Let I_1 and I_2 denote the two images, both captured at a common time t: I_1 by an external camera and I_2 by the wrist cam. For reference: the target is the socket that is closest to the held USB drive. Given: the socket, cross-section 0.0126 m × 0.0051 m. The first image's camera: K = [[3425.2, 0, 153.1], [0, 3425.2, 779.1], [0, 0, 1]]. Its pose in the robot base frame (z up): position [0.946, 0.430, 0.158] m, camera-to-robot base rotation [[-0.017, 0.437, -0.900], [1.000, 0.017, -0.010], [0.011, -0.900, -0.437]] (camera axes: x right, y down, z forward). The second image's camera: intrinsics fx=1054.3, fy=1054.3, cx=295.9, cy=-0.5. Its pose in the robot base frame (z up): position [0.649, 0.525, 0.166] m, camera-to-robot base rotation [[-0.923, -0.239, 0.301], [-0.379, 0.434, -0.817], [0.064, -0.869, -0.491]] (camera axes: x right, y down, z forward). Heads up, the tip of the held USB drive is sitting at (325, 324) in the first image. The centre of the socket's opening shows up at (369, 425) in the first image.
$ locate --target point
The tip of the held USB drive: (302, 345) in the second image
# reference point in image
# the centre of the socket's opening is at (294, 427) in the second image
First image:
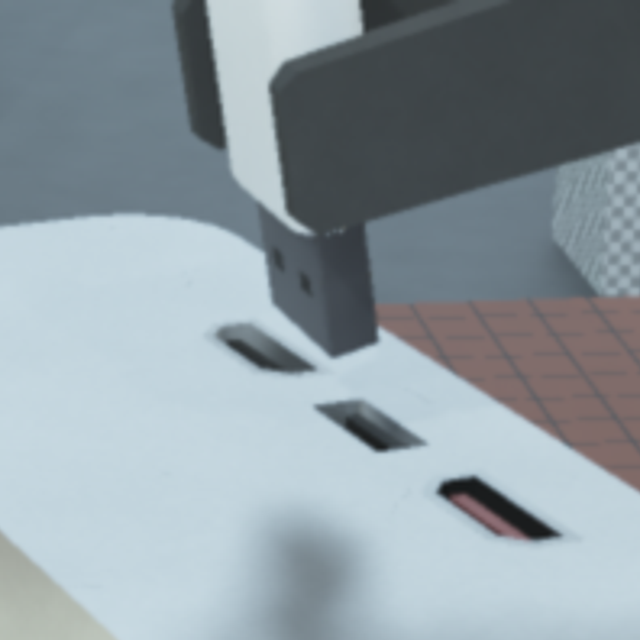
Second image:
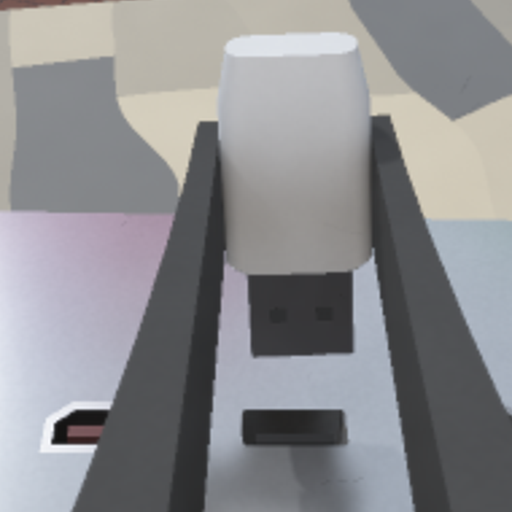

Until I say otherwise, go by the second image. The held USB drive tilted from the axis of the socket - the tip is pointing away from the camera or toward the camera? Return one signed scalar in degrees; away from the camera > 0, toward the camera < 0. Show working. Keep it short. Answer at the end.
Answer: If it were straight, the held USB drive would be seen about 43° from end-on
It's seen about 54° from end-on
Its back end leans 54 - 43 = 11° away from the camera, so its tip points toward the camera
=> -11
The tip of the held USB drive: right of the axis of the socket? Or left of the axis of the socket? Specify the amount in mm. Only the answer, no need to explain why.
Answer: 0.0 mm
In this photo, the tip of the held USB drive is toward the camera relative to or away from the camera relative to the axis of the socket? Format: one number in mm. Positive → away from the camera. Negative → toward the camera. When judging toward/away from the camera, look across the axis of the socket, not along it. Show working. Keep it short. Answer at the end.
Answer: The second image: tip at (302, 345), socket at (294, 427)
The first image: tip at (325, 324), socket at (369, 425)
Let g be the gap along the axis, d the offset away from the second image's camera, and s the offset to the right in the second image
s ≈ 0.0 mm
In the second image it looks 9.0 mm out along the axis: 0.62 g + 0.78 d = 9.0
In the first image it looks 8.1 mm out along the axis: 0.94 g - 0.12 d + 0.32 s = 8.1
Solving: g = 9.2 mm, d = 4.3 mm
=> 4.3
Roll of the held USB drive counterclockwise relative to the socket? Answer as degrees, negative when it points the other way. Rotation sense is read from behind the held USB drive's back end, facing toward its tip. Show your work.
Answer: Across its tip, its midline runs from (251, 347) to (353, 343)
Matched to the socket, that would run from (251, 348) to (353, 342)
So it's rolled about 2° clockwise
=> -2
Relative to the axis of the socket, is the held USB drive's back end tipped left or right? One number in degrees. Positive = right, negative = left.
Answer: -6
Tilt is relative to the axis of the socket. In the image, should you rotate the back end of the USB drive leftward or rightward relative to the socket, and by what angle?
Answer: Rightward, 6°
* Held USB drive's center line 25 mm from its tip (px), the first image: (287, 42)
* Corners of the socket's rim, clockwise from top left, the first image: (309, 405), (362, 397), (431, 445), (377, 453)
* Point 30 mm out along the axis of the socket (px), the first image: (383, 70)
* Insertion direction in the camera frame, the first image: [-0.01, 0.90, 0.44]
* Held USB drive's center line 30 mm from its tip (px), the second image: (293, 111)
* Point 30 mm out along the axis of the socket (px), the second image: (312, 236)
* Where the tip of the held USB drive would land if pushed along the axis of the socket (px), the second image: (297, 398)
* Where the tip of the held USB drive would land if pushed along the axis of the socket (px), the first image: (321, 429)
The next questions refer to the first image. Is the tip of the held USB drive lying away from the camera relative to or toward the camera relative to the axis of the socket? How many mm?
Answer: Toward, 1.5 mm
